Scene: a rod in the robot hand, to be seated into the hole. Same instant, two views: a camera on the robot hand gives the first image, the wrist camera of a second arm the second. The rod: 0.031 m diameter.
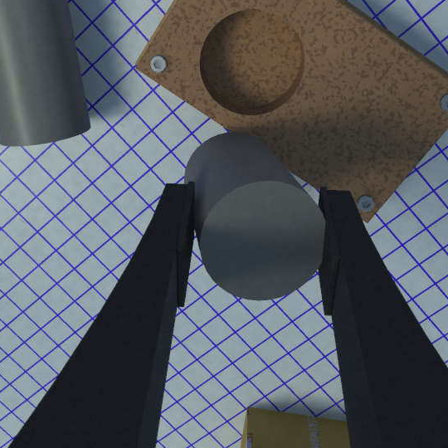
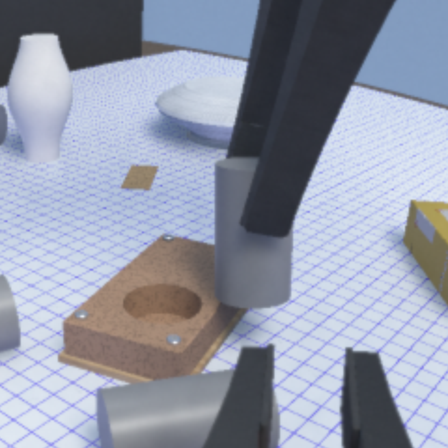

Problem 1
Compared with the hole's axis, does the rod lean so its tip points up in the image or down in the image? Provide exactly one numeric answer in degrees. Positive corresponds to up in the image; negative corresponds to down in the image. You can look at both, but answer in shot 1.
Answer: -1

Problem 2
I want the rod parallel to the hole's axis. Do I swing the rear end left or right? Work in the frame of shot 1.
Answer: Left

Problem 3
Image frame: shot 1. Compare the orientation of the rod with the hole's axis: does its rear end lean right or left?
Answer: Right

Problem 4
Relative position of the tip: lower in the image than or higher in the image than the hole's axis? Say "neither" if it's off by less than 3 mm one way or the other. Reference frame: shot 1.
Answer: Lower

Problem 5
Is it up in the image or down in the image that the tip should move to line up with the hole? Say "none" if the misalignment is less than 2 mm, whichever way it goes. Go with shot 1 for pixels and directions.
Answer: Up
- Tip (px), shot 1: (231, 179)
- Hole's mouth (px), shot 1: (251, 63)
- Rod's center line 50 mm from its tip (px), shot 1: (261, 236)
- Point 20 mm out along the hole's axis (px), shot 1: (252, 72)
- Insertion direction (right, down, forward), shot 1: [0.10, -0.33, 0.94]
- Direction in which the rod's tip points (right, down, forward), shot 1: [-0.07, -0.31, 0.95]
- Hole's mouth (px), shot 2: (162, 303)
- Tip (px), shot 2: (252, 294)
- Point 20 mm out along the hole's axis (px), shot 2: (163, 259)
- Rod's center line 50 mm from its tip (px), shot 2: (255, 173)
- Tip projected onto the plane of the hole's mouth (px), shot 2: (251, 304)
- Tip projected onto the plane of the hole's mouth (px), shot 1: (232, 174)

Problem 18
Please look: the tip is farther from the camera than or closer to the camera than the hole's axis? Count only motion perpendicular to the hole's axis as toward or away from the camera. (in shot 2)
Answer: Farther

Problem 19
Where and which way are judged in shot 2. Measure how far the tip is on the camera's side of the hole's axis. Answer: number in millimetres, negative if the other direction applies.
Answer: -2.7
